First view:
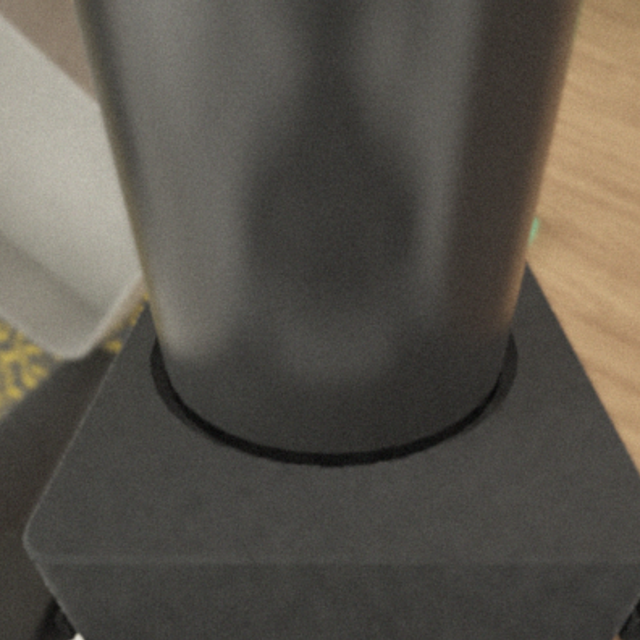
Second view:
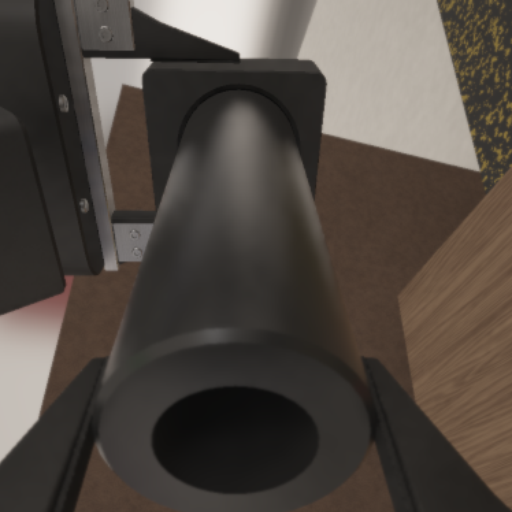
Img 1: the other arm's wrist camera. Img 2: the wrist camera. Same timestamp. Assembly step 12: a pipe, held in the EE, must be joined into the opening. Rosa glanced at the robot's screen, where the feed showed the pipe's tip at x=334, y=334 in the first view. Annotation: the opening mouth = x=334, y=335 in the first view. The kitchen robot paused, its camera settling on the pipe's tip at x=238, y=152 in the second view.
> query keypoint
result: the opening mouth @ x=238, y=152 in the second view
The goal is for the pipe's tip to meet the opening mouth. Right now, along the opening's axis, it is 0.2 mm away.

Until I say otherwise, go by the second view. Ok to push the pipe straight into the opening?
Yes. It's lined up and straight, so guide it straight in.
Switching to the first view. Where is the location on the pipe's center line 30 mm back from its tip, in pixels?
x=330, y=43
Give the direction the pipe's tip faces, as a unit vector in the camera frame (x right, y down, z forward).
[0.00, 0.76, 0.65]
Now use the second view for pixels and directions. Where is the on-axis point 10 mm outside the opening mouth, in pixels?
x=238, y=161
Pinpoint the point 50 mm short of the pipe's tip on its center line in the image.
x=238, y=212
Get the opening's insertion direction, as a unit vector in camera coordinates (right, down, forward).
[-0.02, -0.62, 0.79]
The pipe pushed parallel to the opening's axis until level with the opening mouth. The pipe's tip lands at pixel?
x=238, y=152
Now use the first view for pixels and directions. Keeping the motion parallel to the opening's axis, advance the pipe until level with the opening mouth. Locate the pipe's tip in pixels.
x=334, y=335
